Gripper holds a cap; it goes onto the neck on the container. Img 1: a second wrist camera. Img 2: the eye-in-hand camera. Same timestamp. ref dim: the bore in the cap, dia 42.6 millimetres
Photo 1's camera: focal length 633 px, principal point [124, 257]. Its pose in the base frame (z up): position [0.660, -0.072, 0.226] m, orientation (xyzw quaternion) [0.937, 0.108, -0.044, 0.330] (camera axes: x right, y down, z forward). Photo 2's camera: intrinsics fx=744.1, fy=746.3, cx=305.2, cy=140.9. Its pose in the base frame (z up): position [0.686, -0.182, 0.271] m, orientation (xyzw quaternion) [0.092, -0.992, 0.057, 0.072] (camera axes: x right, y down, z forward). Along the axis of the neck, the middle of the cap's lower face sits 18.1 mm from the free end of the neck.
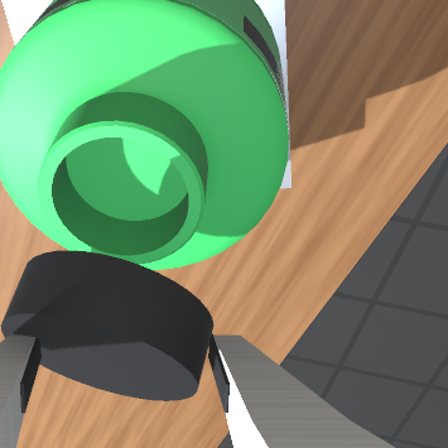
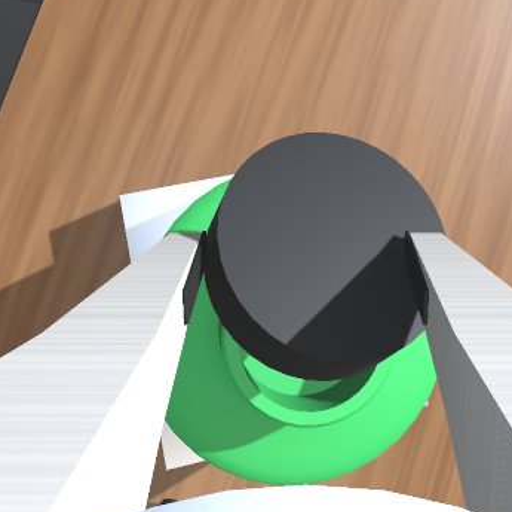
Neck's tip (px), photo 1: [119, 200]
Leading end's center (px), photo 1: [117, 302]
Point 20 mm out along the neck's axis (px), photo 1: [104, 248]
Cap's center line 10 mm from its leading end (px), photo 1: [105, 339]
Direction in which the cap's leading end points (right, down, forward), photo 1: [0.29, -0.85, 0.44]
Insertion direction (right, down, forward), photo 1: [0.15, -0.61, 0.78]
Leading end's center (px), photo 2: [313, 266]
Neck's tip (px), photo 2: [311, 335]
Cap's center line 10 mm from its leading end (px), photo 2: [329, 248]
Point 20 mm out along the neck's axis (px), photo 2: [327, 351]
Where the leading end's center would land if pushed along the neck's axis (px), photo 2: [301, 261]
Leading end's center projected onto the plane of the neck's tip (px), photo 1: [128, 256]
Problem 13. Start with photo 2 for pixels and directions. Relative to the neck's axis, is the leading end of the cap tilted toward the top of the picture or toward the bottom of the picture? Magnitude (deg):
23° down
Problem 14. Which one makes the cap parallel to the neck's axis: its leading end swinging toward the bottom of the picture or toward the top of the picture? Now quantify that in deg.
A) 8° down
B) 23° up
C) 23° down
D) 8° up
B
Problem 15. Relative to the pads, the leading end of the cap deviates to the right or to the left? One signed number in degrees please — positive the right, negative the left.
-17
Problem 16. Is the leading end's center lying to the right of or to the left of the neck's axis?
Left
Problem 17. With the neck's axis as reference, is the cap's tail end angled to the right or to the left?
Right
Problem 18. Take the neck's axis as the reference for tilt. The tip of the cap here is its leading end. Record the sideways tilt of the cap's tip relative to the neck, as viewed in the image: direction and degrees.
Left, 9°
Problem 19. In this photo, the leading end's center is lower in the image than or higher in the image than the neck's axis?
Higher
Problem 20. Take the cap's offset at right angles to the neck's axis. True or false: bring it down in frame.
True
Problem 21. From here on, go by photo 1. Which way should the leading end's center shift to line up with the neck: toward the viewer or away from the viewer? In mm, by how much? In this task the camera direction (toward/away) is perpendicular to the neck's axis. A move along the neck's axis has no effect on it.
16 mm toward
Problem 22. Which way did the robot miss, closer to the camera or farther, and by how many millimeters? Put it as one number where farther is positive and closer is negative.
+16 mm
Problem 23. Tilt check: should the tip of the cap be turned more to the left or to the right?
left
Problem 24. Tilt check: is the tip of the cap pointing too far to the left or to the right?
right
